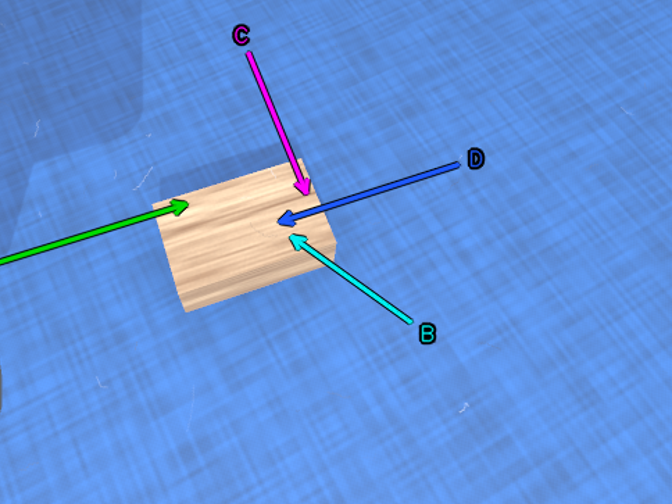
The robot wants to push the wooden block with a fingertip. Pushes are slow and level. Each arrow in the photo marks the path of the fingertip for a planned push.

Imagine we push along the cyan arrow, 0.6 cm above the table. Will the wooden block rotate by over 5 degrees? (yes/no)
yes
